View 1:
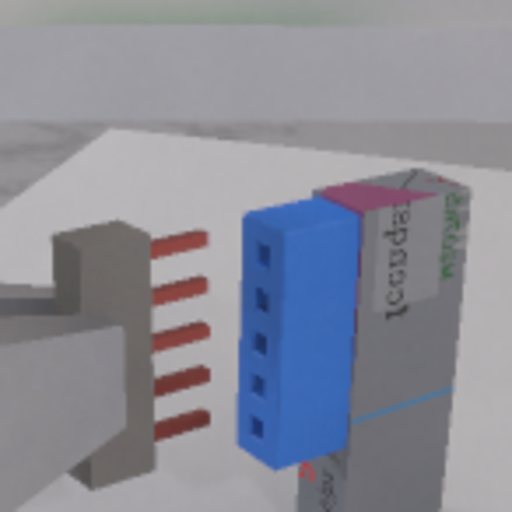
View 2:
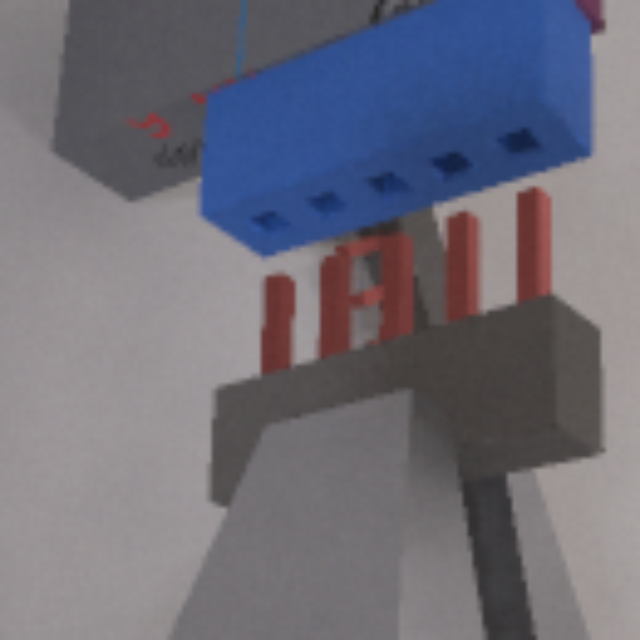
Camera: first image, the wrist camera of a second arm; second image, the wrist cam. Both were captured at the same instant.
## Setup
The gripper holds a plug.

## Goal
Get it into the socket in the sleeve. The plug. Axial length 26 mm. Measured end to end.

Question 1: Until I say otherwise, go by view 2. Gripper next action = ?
Roll the plug 3 degrees clockwise, as seen from its back end. Move the plug 1.4 mm left and 4.7 mm farther from the camera. Then guide it straight in.
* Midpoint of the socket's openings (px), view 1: [258, 344]
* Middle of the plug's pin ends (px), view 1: [205, 329]
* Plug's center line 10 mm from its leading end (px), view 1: [155, 342]
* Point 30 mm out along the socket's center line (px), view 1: [105, 386]
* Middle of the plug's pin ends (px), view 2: [398, 239]
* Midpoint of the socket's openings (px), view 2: [386, 187]
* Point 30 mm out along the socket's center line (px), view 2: [378, 448]
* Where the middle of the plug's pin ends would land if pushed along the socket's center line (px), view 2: [400, 163]
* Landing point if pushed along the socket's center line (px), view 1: [248, 317]
